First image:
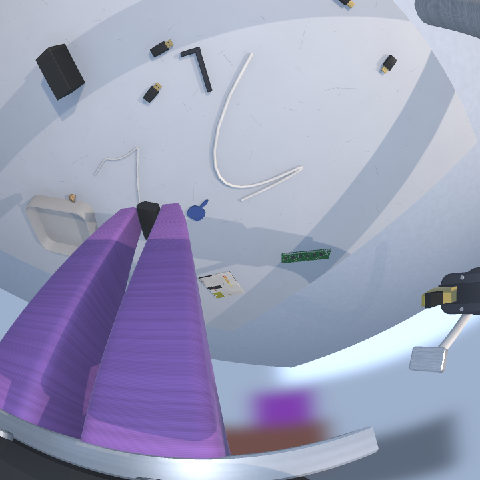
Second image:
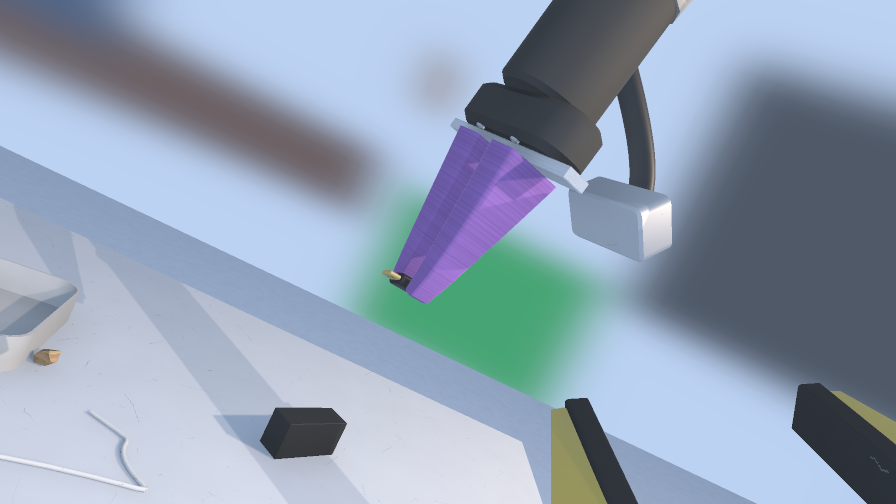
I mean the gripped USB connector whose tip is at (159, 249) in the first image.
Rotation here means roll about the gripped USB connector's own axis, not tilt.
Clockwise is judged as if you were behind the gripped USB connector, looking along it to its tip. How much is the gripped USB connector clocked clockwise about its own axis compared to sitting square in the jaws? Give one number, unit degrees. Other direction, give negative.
25.7
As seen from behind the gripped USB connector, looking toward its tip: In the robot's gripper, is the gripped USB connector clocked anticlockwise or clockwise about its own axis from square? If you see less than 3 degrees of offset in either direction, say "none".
Clockwise
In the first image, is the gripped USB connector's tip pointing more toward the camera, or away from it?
Away
